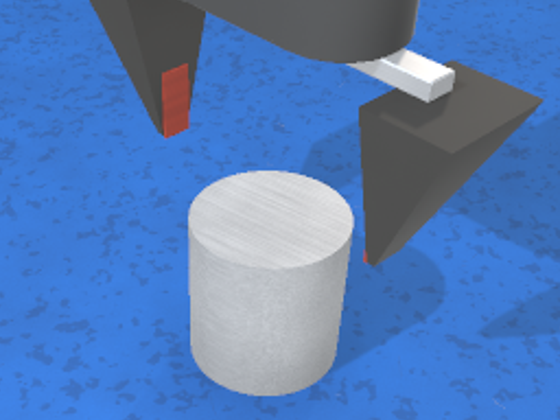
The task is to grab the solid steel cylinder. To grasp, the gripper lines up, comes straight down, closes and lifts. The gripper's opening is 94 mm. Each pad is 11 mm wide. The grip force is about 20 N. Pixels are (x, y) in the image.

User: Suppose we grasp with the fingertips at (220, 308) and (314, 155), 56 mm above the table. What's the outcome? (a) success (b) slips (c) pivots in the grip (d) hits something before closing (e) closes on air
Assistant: a
